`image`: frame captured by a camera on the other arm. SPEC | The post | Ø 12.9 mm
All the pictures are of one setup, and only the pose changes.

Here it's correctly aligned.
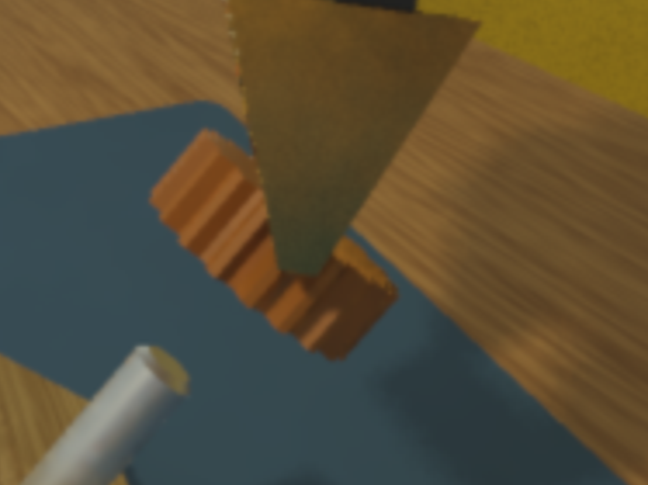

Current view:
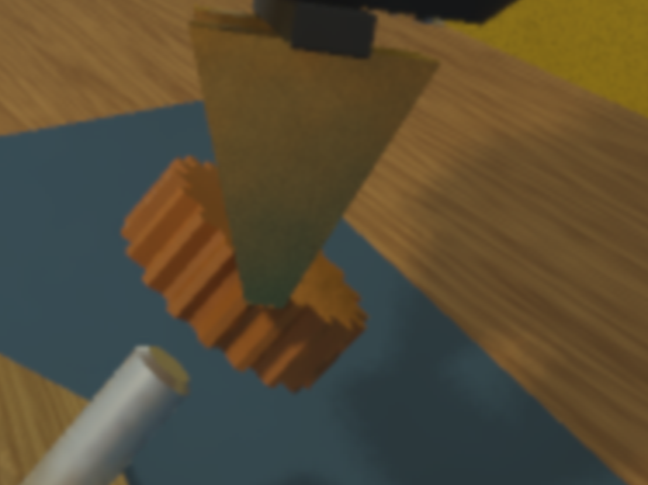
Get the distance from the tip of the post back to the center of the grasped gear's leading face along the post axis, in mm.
14.6 mm

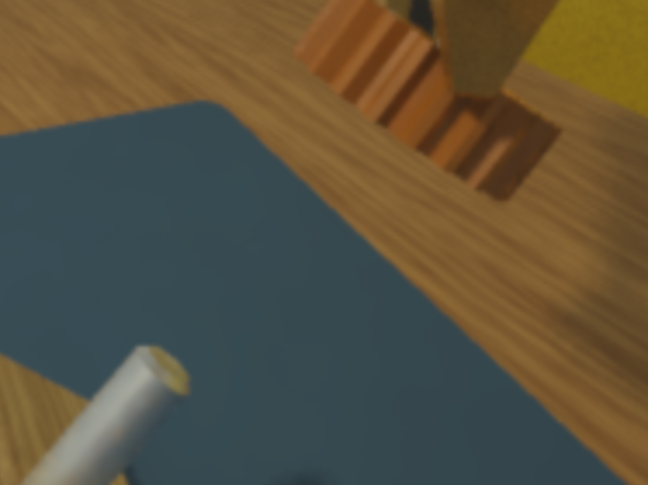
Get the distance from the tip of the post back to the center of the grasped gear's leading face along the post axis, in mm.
60.8 mm

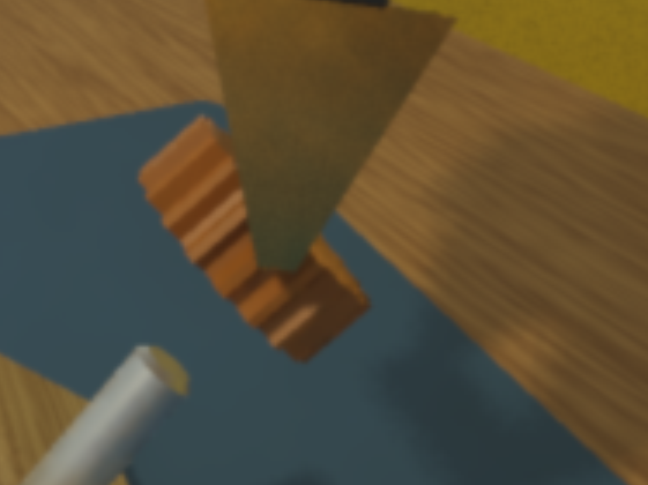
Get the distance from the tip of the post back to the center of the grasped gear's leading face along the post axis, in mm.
20.8 mm

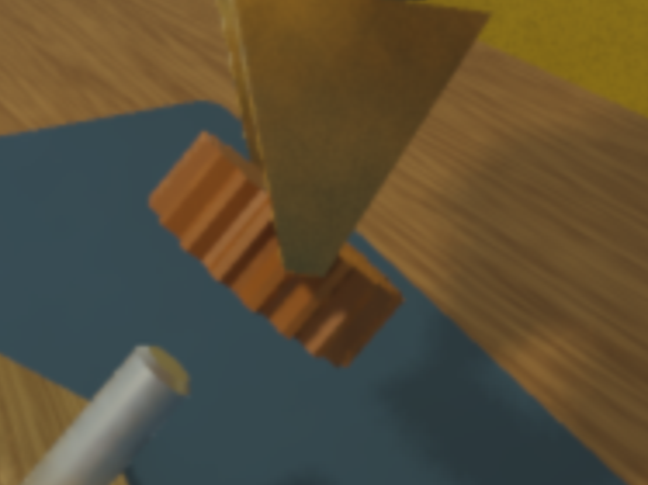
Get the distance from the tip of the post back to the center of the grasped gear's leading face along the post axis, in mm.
22.3 mm

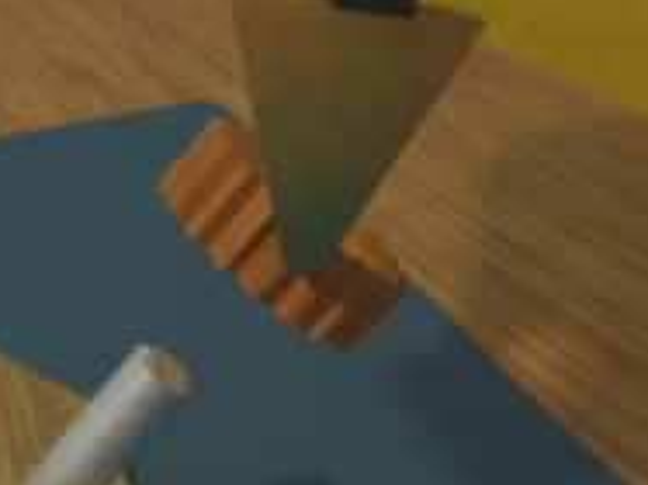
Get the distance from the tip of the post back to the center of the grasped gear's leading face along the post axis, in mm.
25.1 mm

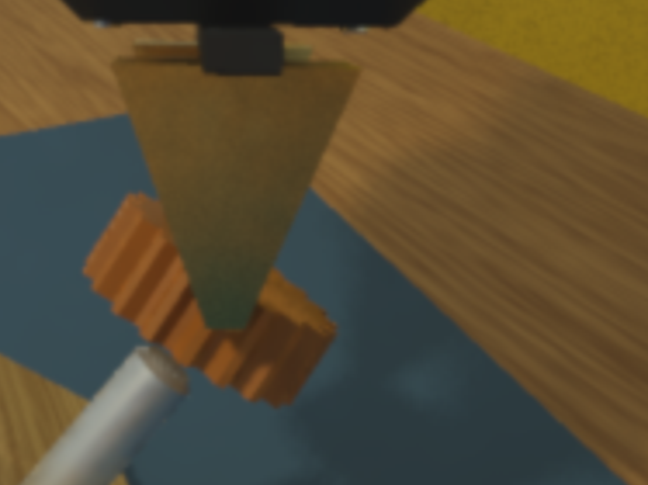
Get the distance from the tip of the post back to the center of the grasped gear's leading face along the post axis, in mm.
6.7 mm

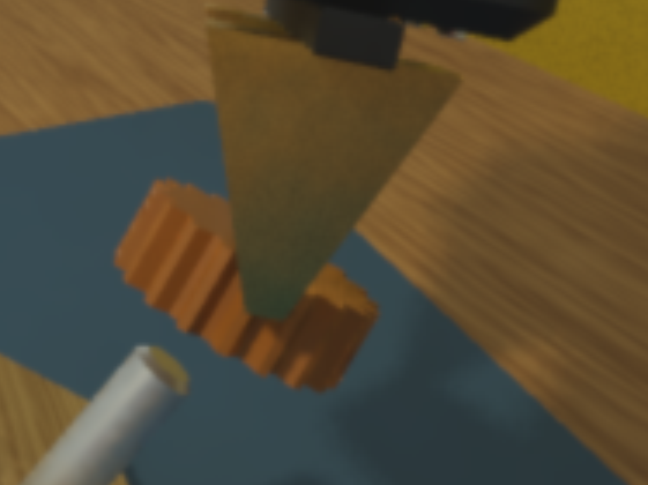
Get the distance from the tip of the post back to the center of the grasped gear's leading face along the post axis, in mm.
14.3 mm
